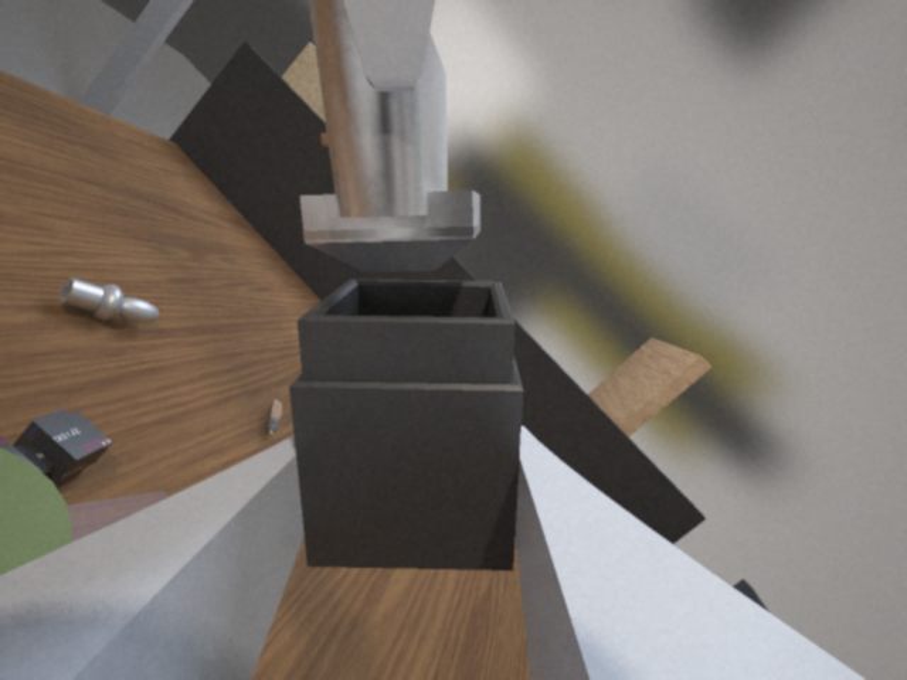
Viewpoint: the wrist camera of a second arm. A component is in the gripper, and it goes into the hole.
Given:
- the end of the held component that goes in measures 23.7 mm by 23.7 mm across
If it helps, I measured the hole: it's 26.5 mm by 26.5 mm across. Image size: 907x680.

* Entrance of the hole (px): (417, 296)
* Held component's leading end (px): (406, 267)
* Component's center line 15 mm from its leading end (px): (400, 171)
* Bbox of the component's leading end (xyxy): [364, 262, 443, 272]
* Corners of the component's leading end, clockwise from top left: (364, 272), (381, 264), (443, 262), (435, 270)
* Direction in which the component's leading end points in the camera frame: [0.03, 0.96, 0.26]
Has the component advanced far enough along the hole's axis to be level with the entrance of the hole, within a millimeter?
No
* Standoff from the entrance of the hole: 5.3 mm
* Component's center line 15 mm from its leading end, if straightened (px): (404, 171)
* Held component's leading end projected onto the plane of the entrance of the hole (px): (407, 298)
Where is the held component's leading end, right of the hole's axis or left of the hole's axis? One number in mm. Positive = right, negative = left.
-1.7
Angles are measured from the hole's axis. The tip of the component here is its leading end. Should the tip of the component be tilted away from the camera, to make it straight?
Yes
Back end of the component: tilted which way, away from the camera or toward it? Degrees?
Away from the camera, 2°
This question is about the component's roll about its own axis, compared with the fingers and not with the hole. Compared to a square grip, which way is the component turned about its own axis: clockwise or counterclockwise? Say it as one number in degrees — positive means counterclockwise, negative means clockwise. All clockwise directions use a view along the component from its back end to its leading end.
-11
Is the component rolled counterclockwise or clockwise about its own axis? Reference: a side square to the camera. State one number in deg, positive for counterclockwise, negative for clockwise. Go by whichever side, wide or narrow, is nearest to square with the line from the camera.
-11
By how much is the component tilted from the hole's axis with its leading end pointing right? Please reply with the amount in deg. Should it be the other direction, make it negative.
2
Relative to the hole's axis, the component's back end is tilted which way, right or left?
Left
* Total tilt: 3°
